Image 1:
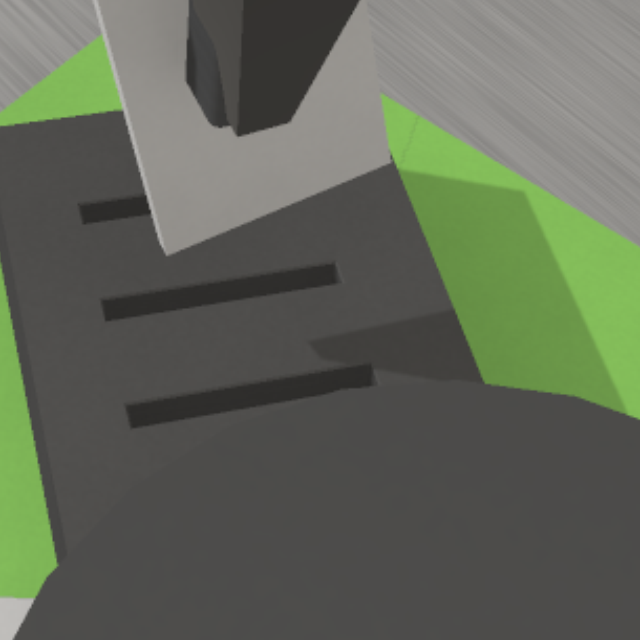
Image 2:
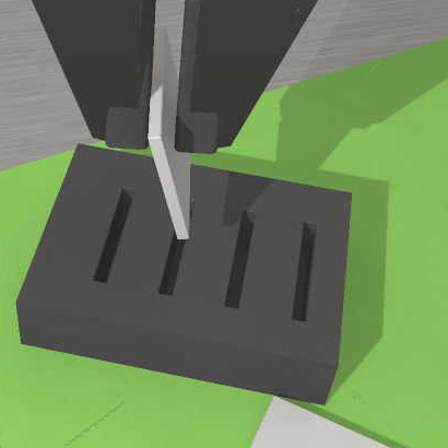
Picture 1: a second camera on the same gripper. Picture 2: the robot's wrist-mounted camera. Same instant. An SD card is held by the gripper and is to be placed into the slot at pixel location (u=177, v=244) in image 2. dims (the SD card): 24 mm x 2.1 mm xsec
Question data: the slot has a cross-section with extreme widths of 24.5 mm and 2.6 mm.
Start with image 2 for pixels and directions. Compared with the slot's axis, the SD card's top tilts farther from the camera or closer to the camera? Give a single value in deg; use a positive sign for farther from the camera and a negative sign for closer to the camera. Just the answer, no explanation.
-10
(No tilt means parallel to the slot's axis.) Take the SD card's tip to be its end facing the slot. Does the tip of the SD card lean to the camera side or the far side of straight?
It leans to the far side, by 10°.
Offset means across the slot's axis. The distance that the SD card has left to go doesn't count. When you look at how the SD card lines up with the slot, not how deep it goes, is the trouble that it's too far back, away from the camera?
Yes
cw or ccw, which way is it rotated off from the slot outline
ccw
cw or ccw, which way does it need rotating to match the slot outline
cw
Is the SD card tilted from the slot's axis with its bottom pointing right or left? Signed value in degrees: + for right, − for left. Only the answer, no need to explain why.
+11
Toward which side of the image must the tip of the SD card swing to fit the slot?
Left
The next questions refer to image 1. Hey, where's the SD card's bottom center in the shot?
[276, 203]
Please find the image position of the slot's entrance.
[223, 290]
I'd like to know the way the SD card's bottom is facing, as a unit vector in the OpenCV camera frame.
[0.17, 0.77, 0.61]
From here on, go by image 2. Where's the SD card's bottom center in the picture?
[184, 185]
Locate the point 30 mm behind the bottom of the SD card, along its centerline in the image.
[159, 86]
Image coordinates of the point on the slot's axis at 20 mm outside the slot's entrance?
[183, 176]
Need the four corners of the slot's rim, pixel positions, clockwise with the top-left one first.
[182, 198], [195, 200], [172, 295], [158, 292]
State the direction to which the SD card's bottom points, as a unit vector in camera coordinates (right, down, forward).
[0.15, 0.58, 0.80]
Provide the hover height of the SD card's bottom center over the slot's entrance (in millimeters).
12.2 mm
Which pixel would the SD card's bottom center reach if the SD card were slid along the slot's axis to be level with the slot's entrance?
[181, 226]
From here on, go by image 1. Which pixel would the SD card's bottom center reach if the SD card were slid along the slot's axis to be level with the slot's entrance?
[268, 281]
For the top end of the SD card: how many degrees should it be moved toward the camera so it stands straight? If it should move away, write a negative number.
+6°
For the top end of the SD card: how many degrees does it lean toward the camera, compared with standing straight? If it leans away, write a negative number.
-6°
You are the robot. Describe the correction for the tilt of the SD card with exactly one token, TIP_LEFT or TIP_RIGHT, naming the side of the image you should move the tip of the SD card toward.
TIP_LEFT
